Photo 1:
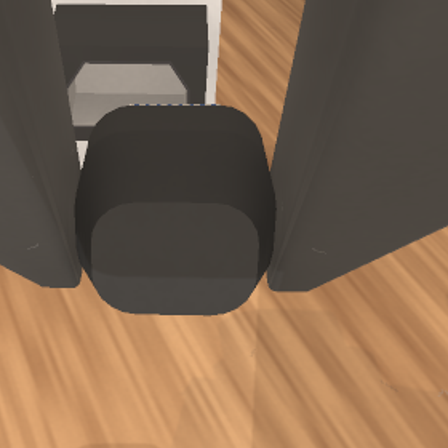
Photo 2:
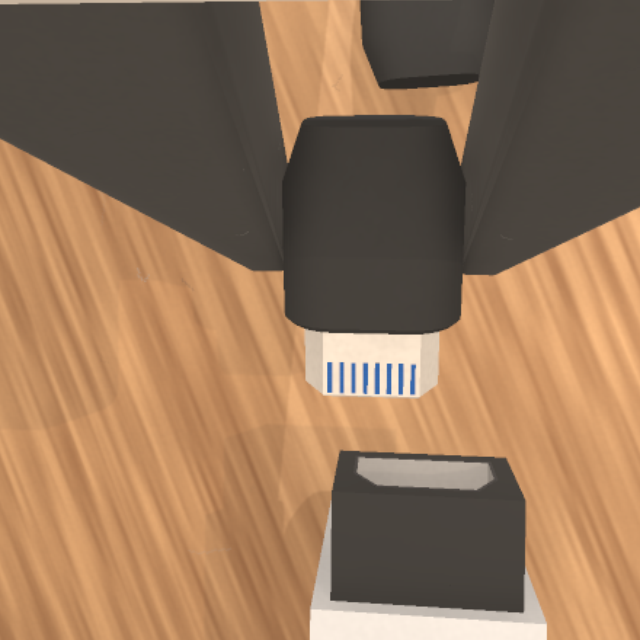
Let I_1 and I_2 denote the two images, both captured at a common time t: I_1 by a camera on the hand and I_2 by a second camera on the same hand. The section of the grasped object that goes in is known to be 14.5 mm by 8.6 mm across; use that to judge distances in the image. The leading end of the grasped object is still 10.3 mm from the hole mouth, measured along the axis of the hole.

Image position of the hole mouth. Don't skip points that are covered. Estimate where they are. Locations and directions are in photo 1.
(127, 95)
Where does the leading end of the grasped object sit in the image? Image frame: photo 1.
(174, 138)
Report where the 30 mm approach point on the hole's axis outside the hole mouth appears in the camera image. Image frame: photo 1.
(112, 250)
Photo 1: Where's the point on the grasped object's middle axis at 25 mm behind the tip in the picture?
(174, 239)
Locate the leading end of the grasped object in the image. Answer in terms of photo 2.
(371, 380)
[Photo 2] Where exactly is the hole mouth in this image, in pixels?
(424, 473)
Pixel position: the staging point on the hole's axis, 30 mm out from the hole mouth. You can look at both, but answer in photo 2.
(428, 204)
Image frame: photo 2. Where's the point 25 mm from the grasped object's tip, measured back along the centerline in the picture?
(373, 158)
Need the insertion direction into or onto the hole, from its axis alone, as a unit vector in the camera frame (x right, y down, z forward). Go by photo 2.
[-0.01, 1.00, 0.03]
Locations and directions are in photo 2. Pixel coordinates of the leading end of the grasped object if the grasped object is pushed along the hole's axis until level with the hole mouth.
(370, 472)
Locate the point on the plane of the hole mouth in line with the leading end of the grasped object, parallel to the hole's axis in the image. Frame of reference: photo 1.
(175, 92)
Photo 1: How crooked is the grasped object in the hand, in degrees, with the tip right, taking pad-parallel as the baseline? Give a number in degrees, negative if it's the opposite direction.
0
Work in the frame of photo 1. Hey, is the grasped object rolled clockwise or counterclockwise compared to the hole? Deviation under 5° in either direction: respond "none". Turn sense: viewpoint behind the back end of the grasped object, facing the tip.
none
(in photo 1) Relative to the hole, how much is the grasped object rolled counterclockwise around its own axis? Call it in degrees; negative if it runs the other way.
1
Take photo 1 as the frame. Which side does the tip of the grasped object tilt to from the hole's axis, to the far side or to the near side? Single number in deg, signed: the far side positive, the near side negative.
12
